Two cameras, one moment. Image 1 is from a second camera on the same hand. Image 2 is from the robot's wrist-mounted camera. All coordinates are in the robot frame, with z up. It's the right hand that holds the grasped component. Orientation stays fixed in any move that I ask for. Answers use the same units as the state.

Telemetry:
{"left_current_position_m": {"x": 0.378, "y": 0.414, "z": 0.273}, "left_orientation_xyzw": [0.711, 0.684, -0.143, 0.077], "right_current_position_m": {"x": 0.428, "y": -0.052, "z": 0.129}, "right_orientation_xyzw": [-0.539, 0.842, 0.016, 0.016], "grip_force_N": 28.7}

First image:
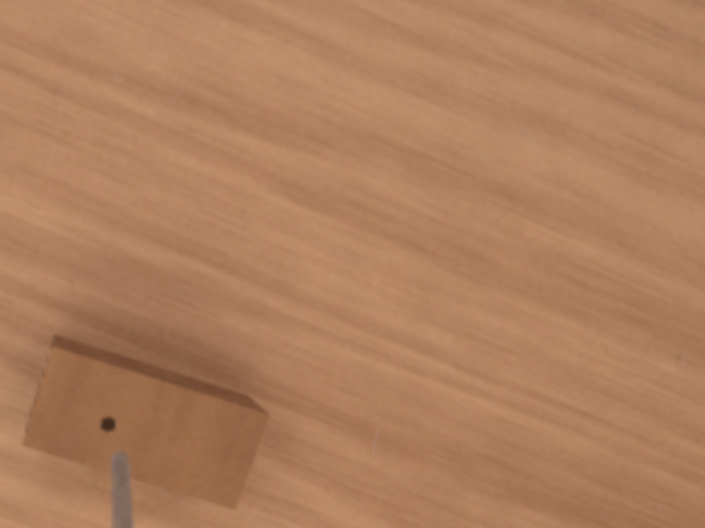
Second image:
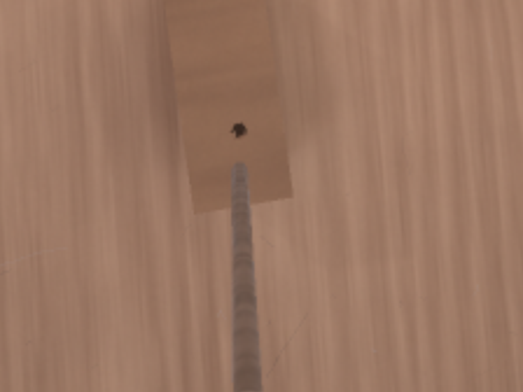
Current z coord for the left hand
0.273 m
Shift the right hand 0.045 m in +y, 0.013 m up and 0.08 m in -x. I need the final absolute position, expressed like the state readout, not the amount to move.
{"x": 0.348, "y": -0.007, "z": 0.142}
